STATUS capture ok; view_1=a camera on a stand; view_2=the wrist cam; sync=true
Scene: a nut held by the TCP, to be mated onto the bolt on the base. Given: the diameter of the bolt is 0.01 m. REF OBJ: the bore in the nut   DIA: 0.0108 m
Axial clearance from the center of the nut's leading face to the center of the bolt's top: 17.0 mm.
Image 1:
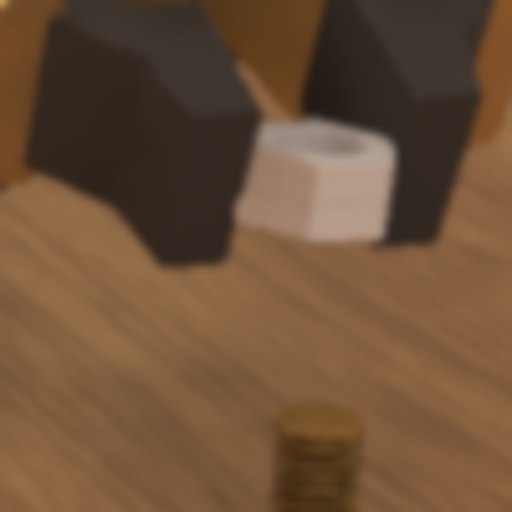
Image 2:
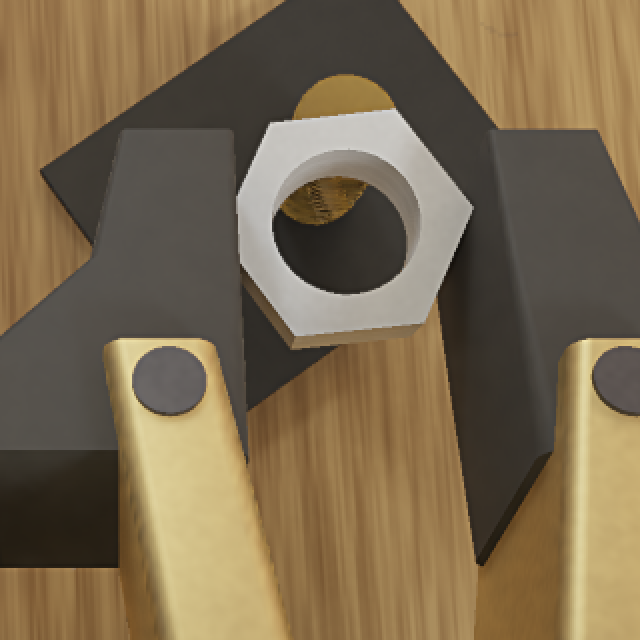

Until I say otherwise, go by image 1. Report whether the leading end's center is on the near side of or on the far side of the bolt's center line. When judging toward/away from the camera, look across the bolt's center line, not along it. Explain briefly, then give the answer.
Image 1: leading end at [308, 220], bolt at [319, 416]
Image 2: leading end at [337, 243], bolt at [347, 123]
Let g be the gap along the axis, d the offset away from image 1's camera, and s the offset to the right in image 1
s ≈ -2.7 mm
In image 1 it looks 21.1 mm out along the axis: 0.93 g + 0.35 d = 21.1
In image 2 it looks -8.4 mm out along the axis: 0.3 g - 0.95 d - 0.09 s = -8.4
Solving: g = 17.2 mm, d = 14.5 mm
Final answer: Far side
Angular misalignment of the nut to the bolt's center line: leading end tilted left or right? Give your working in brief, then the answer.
Leading end at [308, 220]
10 mm back along its center line: [321, 128]
If it were straight, that would be at [314, 128]
The difference has a component of 6.7 px right
At about 9.33 px/mm, that's 6.7 / 9.33 = 0.7 mm
Its rear end leans asin(0.7 / 10) = 4° that way, so its leading end points left
Final answer: Left
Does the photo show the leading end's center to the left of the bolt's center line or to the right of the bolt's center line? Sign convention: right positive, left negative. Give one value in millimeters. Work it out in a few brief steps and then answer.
Leading end at [308, 220], bolt at [319, 416]
Gap along the axis ≈ 17.0 mm
Pushed straight on, it lands at [298, 368]
Its miss has a component of 24.9 px left
Scale that way ≈ 9.12 px/mm
Offset = 24.9 / 9.12 = 2.7 mm
Final answer: -2.7
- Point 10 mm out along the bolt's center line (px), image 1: [326, 327]
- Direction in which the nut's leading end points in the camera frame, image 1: [-0.10, 0.87, 0.49]
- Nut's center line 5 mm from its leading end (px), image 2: [342, 230]
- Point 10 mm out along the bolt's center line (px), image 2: [365, 92]
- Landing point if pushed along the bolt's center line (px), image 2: [309, 277]
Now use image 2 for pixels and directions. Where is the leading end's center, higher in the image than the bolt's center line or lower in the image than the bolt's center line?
Lower
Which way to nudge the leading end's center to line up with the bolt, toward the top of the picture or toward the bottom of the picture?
Up
